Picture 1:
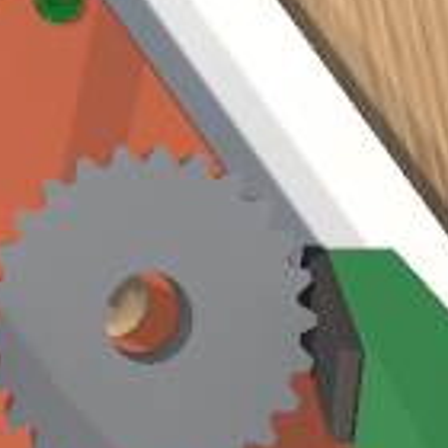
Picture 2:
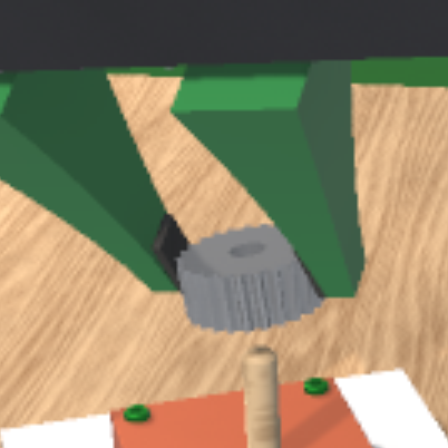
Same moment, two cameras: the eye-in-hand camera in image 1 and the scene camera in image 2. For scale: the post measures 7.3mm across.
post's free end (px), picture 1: (114, 300)
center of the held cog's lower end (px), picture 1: (137, 309)
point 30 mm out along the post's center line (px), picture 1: (188, 328)
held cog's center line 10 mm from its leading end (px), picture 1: (147, 316)
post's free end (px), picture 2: (259, 350)
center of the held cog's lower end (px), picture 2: (257, 303)
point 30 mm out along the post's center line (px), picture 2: (252, 216)
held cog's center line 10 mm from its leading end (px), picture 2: (249, 257)
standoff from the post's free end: 11 mm
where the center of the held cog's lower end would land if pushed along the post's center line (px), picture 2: (259, 350)
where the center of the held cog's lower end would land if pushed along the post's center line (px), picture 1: (114, 300)
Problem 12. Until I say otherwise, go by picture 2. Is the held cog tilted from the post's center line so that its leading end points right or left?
right
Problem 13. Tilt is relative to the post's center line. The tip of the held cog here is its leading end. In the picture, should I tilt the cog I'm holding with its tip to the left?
Yes
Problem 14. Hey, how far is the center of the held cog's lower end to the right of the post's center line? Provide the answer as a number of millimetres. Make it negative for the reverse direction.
0
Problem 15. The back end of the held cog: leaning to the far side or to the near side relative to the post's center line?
far side
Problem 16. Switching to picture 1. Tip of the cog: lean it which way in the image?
Left
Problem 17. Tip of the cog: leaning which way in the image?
Right
